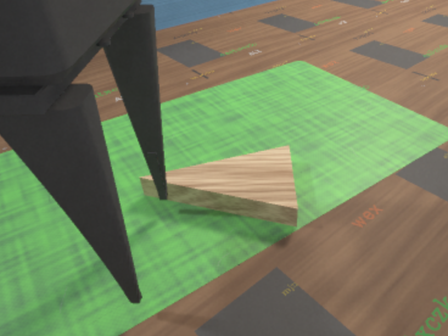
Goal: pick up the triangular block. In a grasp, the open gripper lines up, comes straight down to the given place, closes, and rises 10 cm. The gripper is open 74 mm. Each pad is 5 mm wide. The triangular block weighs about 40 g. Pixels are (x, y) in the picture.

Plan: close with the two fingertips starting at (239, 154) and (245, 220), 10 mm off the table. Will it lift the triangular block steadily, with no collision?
Yes.
